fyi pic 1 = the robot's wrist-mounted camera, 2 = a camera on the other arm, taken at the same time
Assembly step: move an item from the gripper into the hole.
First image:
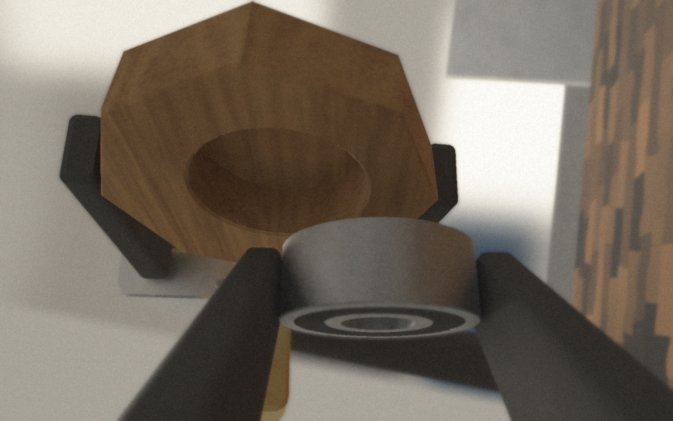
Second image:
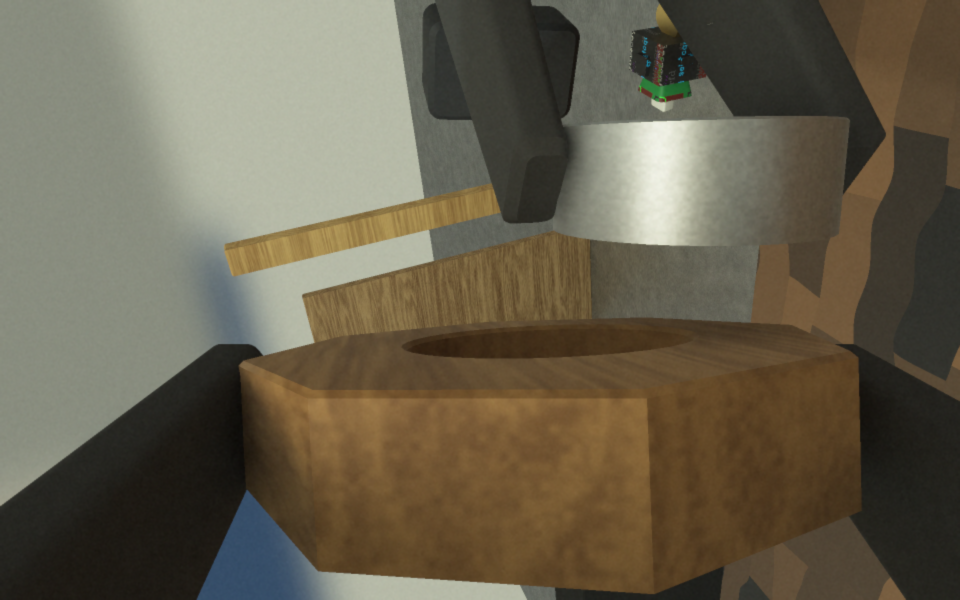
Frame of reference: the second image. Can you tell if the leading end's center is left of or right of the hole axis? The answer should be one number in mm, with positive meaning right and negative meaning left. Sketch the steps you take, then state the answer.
Leading end at (687, 227), hole at (546, 338)
Gap along the axis ≈ 14.2 mm
Pushed straight in, it lands at (691, 329)
Its miss has a component of 144.4 px right
Scale that way ≈ 7.36 px/mm
Offset = 144.4 / 7.36 = 19.6 mm
Answer: +19.6
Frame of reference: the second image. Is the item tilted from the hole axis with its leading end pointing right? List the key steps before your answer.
Leading end at (687, 227)
10 mm back along its center line: (691, 154)
If it were straight, that would be at (685, 155)
The difference has a component of 4.7 px right
At about 7.58 px/mm, that's 4.7 / 7.58 = 0.6 mm
Its tail end leans asin(0.6 / 10) = 3° that way, so its leading end points left
Answer: no
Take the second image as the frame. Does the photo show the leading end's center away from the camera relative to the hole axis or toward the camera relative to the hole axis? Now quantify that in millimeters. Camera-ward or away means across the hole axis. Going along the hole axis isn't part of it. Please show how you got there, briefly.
The second image: leading end at (687, 227), hole at (546, 338)
The first image: leading end at (376, 252), hole at (278, 190)
Let g be the gap along the axis, d the offset away from the second image's camera, and s the offset to the right in the second image
s ≈ 19.6 mm
In the second image it looks 14.6 mm out along the axis: 0.99 g + 0.11 d - 0.01 s = 14.6
In the first image it looks 10.2 mm out along the axis: 0.82 g - 0.56 d + 0.11 s = 10.2
Solving: g = 14.2 mm, d = 6.5 mm
Answer: away, 6.5 mm
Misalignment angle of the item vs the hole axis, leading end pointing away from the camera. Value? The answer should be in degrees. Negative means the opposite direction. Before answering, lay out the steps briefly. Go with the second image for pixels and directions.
If it were straight, the item would be seen about 92° from end-on
It's seen about 84° from end-on
Its tail end leans 92 - 84 = 8° toward the camera, so its leading end points away from the camera
Answer: +8
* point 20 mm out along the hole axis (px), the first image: (270, 276)
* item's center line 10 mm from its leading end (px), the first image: (377, 302)
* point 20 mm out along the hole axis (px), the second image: (540, 191)
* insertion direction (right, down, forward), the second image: [0.05, 1.00, 0.05]
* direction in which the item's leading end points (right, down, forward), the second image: [0.02, 0.98, 0.21]
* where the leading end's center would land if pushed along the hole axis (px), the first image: (374, 193)
